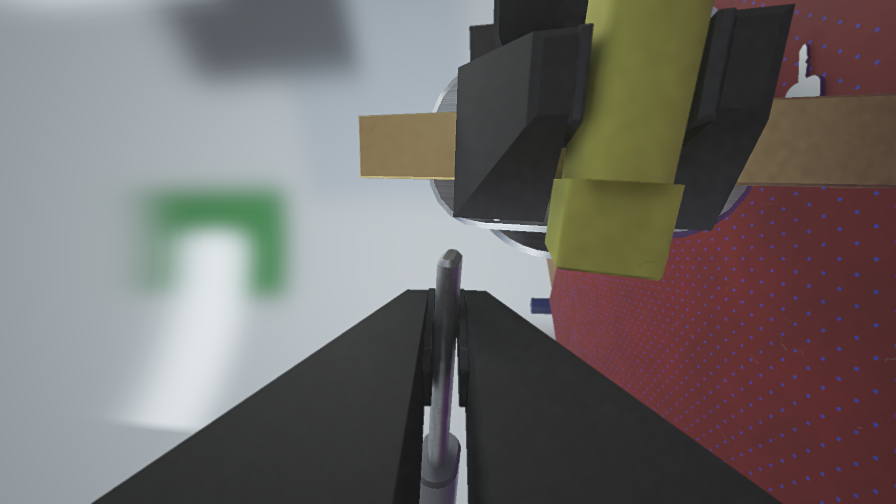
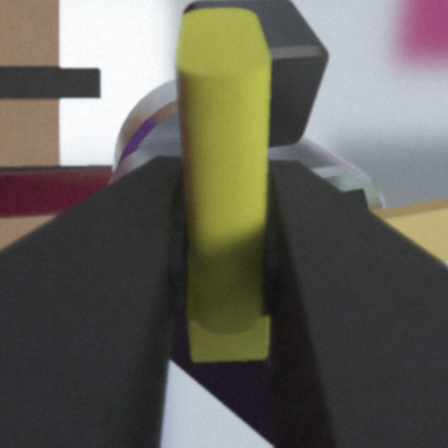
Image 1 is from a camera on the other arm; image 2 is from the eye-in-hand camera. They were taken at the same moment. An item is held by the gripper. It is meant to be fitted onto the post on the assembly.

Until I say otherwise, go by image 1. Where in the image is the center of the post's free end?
[450, 254]
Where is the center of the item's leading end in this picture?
[591, 259]
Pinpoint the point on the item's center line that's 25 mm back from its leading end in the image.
[635, 17]
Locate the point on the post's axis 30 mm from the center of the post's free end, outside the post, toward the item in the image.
[465, 16]
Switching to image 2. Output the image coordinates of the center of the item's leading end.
[227, 312]
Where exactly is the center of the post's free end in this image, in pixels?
[362, 354]
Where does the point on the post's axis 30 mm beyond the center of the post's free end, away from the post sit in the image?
[397, 169]
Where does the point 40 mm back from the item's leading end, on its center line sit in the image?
[220, 47]
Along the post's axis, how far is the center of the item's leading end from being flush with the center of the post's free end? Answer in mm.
3 mm
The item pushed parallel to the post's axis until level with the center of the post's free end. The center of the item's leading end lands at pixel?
[227, 326]
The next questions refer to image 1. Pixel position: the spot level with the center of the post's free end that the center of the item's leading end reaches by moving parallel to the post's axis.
[586, 283]
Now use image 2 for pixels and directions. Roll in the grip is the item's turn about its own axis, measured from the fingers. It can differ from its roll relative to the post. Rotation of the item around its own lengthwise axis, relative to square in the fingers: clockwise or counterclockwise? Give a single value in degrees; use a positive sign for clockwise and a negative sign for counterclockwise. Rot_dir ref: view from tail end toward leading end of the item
-4
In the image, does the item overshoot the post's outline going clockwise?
Yes.
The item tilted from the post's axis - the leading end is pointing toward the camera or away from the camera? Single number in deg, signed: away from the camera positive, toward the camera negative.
4
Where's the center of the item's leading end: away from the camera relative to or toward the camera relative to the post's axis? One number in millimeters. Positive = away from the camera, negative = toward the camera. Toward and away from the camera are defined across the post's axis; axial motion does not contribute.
1
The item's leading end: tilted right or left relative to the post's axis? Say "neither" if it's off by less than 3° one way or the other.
neither
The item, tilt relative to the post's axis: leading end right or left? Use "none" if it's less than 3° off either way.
none
